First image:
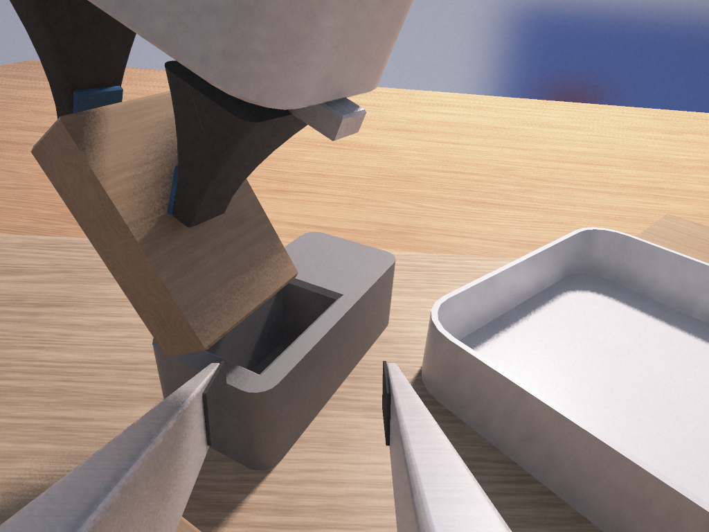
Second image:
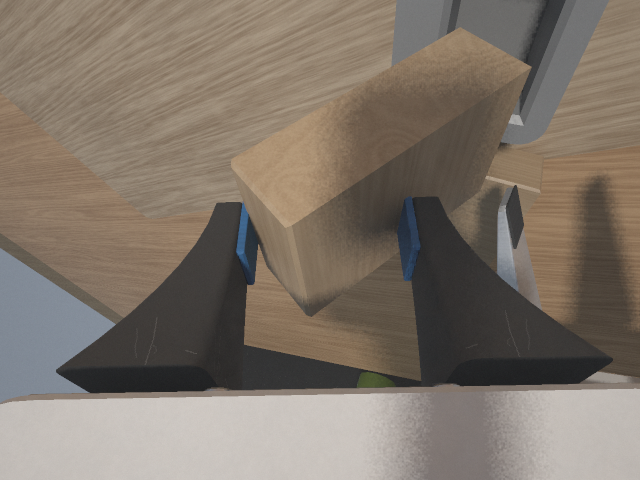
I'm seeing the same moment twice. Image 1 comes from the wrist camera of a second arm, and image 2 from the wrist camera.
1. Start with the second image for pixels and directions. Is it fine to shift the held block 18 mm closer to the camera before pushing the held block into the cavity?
No. Swing the held block's back end 33° right, pivoting on its tip. Then make that move, and guide it straight in.
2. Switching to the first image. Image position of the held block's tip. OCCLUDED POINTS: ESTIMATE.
(237, 314)
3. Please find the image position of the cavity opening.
(272, 316)
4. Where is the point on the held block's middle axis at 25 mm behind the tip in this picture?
(197, 247)
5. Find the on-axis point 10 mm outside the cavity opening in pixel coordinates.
(271, 294)
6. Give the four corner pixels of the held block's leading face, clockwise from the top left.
(171, 356), (260, 287), (296, 276), (207, 349)
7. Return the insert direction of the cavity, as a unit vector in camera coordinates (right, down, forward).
[-0.05, 0.86, 0.50]
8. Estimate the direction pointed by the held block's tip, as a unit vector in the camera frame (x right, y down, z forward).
[0.44, 0.86, 0.24]
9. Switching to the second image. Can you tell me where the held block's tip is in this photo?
(473, 117)
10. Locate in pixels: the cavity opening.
(497, 35)
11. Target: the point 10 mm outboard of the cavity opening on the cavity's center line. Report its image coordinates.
(492, 55)
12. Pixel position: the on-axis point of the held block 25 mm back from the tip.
(409, 160)
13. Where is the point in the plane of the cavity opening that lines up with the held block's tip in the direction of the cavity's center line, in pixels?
(479, 92)
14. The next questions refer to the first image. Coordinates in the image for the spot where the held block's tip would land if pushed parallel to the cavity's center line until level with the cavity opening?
(240, 342)
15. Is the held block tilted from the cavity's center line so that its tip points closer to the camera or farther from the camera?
closer
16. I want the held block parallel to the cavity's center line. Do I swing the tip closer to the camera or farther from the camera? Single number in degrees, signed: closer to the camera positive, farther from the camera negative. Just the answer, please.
-21
